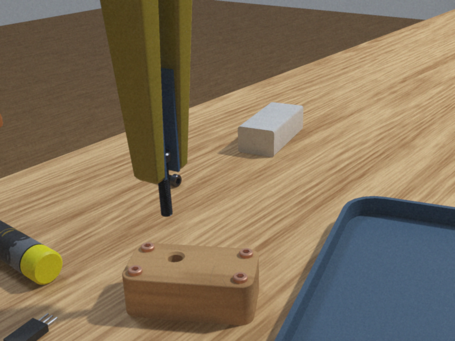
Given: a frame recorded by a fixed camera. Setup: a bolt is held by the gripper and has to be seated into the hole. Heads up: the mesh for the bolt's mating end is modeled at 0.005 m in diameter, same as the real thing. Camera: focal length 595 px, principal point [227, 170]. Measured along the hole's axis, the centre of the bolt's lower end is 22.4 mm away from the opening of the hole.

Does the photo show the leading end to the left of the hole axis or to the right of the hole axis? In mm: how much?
2.1 mm left

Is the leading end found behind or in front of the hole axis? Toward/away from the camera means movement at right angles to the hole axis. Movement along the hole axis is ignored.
in front

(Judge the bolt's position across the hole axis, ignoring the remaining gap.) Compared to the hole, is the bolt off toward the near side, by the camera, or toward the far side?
Toward the near side, 2.5 mm.

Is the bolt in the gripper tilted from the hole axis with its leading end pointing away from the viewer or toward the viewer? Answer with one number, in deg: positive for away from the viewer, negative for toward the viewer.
1
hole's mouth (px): [175, 256]
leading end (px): [166, 214]
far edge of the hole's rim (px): [174, 252]
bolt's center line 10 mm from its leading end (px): [164, 192]
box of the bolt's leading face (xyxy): [161, 211, 172, 217]
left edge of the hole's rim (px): [167, 257]
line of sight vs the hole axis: 58°
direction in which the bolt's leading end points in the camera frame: [0.04, 0.90, 0.43]
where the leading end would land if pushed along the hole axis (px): [170, 260]
